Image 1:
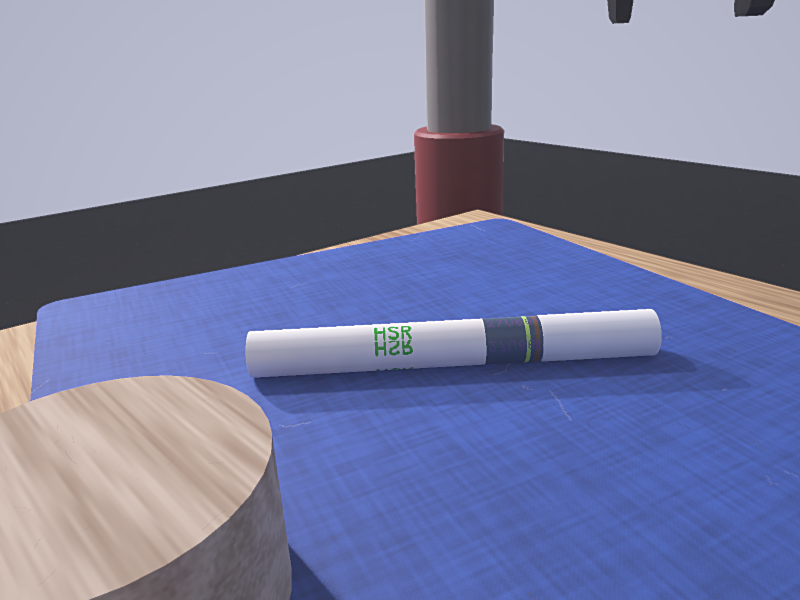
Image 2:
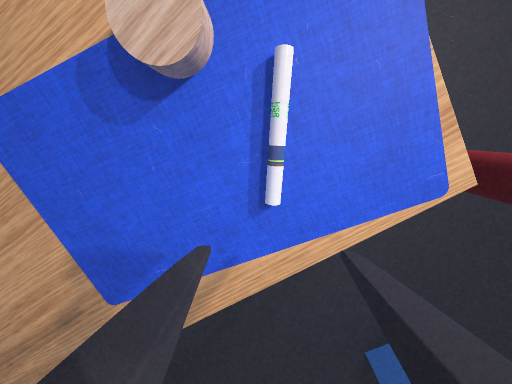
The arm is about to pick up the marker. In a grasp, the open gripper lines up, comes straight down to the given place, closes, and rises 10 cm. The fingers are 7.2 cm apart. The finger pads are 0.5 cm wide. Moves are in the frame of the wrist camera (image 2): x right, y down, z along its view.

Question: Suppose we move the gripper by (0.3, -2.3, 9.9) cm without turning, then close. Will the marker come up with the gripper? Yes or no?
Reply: Yes

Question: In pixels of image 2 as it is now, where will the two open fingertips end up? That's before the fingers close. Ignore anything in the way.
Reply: (235, 200) and (302, 202)

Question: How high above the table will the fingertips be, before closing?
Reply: 0.7 cm

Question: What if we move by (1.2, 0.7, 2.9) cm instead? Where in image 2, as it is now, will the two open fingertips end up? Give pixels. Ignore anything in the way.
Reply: (236, 246) and (339, 250)

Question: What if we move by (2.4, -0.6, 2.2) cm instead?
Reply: (253, 230) and (362, 233)

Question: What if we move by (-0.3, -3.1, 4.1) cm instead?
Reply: (219, 192) and (313, 195)

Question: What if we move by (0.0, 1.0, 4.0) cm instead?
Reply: (223, 246) and (317, 249)
